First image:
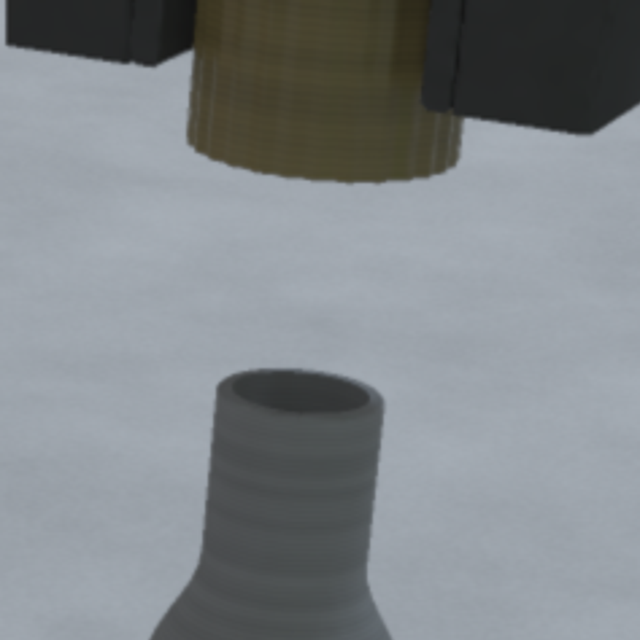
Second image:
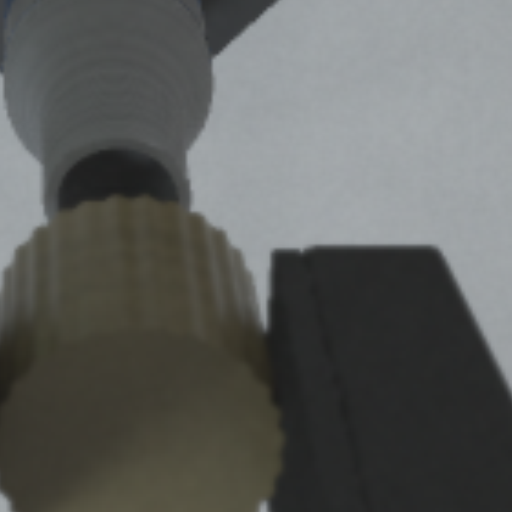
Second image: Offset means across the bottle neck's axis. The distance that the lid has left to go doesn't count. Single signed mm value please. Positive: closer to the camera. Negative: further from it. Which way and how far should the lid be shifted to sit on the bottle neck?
-0.8
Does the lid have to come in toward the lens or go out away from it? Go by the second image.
out
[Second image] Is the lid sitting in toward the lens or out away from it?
in
